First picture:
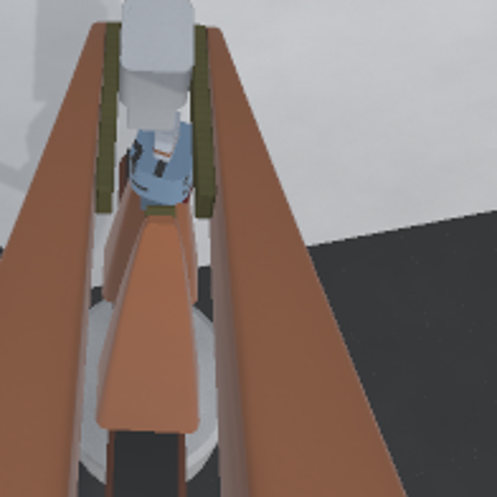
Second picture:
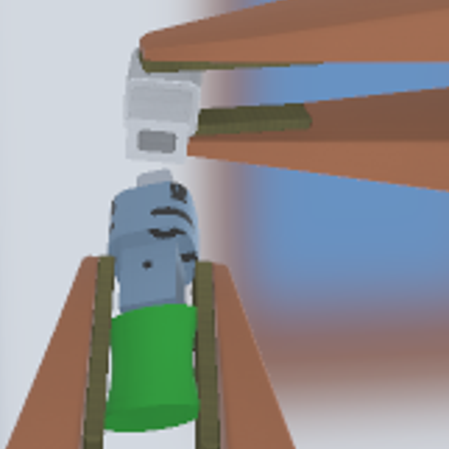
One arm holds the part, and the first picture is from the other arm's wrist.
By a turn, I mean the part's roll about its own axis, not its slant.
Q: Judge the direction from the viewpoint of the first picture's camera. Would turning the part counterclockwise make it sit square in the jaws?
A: Yes

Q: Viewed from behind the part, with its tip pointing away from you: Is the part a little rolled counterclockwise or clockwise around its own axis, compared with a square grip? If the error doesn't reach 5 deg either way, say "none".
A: Counterclockwise

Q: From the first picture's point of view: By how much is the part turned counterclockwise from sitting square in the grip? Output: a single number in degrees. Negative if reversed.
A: -18
